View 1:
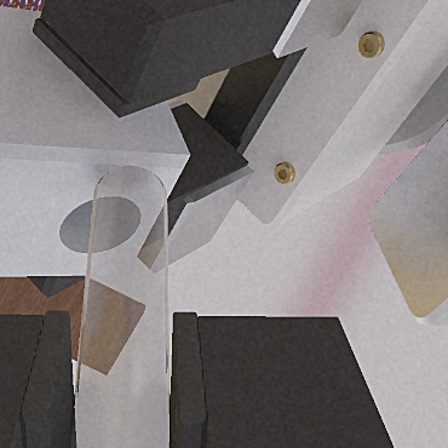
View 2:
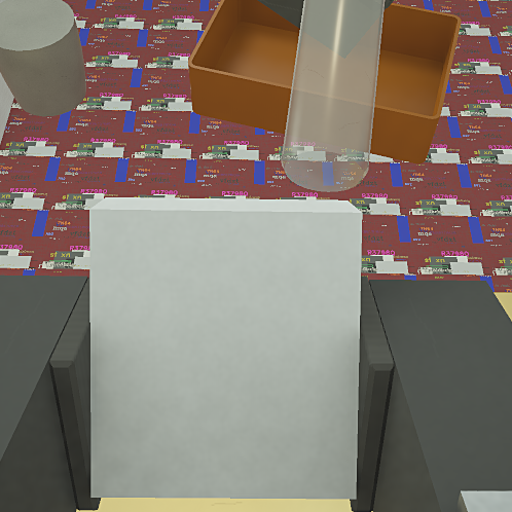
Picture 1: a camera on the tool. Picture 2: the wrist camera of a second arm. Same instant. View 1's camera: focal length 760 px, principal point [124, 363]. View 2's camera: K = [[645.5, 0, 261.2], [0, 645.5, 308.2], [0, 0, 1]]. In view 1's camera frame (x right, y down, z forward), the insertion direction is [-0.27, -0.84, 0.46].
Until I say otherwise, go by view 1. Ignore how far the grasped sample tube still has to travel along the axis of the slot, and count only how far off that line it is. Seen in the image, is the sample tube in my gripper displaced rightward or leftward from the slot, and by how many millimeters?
Rightward, 5.8 mm
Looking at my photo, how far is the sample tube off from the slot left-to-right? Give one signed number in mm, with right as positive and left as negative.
+5.8 mm
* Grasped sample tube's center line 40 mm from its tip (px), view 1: [121, 410]
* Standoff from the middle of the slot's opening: 0.0042 m
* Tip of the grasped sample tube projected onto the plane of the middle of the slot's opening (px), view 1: [122, 173]
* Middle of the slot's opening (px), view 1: [100, 226]
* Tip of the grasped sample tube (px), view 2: [323, 172]
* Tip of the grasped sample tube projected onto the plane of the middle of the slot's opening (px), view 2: [323, 207]
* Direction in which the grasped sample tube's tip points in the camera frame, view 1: [0.03, -0.73, 0.68]
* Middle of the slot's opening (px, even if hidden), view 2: [227, 206]
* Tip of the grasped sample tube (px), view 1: [130, 194]
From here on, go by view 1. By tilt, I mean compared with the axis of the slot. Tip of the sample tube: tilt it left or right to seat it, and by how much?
Left by 13.6°
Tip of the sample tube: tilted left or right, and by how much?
Right by 13.6°
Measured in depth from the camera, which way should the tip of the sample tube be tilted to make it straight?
Toward the camera
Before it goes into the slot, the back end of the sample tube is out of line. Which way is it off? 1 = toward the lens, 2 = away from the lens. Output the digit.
1
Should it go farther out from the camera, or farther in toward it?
Farther out from the camera, 9.9 mm.
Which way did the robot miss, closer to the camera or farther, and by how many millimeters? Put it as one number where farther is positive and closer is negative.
-9.9 mm
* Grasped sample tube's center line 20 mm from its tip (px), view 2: [340, 36]
